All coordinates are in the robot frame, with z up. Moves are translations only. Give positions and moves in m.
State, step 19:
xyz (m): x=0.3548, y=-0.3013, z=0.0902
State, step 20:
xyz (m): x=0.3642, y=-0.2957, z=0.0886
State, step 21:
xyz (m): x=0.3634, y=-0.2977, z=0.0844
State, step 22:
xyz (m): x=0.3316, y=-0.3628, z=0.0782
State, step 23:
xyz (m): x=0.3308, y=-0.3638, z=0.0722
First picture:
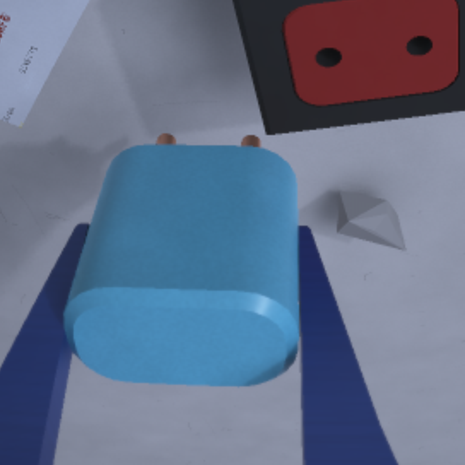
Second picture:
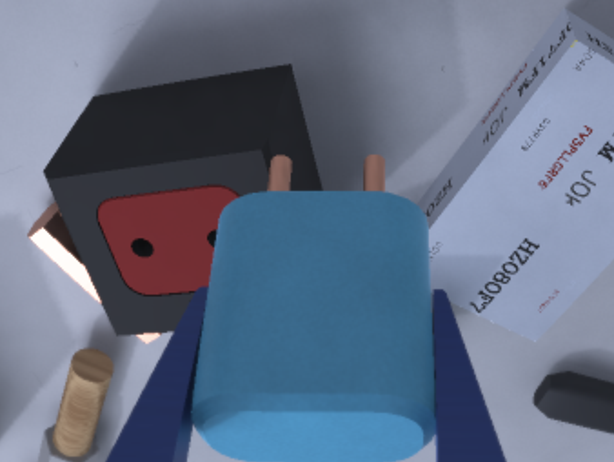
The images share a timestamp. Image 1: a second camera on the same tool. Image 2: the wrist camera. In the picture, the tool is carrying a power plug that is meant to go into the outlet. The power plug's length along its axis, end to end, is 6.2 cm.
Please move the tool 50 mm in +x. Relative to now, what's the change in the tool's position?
x=0.0500, y=0.0000, z=0.0000

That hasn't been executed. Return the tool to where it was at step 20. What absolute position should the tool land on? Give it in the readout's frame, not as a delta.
x=0.3642, y=-0.2957, z=0.0886
